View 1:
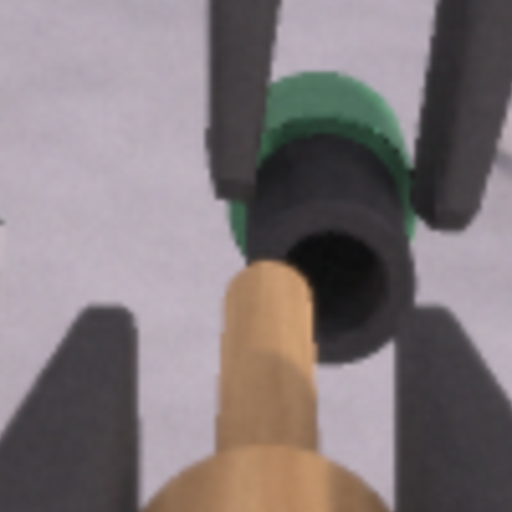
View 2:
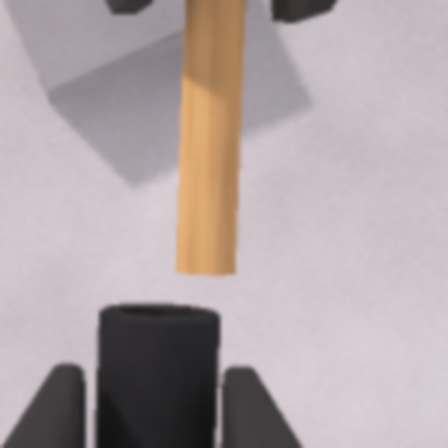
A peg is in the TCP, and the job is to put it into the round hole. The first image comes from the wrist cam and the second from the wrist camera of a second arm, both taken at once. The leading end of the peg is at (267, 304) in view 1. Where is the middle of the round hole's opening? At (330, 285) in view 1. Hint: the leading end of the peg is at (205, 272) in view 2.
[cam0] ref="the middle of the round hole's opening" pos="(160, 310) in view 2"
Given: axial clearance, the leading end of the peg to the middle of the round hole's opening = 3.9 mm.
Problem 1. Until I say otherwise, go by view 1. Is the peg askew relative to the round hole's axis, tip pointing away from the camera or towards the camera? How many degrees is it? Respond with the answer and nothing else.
0°

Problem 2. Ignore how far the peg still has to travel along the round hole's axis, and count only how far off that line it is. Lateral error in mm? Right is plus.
-4 mm

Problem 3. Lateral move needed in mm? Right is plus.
4 mm
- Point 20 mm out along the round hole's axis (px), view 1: (340, 387)
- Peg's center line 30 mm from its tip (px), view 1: (266, 479)
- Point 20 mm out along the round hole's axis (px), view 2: (167, 110)
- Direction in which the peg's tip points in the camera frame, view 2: [-0.04, 1.00, 0.01]
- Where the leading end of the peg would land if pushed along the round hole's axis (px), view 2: (204, 311)
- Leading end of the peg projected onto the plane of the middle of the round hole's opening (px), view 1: (267, 286)
